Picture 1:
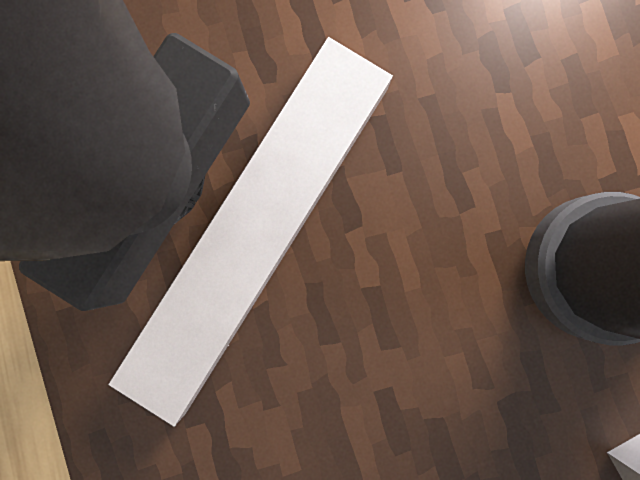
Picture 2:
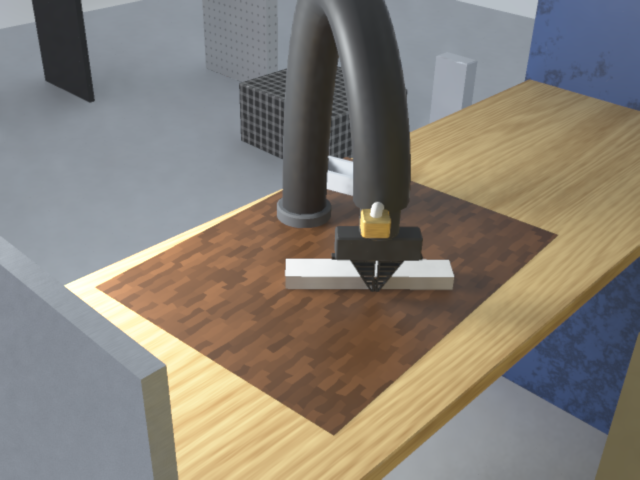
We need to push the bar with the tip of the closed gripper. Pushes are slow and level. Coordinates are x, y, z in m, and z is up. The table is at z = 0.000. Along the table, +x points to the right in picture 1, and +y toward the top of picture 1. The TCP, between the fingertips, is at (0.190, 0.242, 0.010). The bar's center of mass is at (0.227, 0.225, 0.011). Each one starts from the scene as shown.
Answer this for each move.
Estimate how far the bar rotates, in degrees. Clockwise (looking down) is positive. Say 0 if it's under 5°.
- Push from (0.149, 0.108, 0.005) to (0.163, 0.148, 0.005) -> 0
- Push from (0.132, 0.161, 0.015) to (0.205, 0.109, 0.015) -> -24
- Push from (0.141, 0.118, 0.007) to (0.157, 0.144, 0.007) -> 0
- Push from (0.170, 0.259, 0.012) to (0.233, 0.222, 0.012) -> 0
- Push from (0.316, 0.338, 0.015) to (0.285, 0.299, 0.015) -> 0
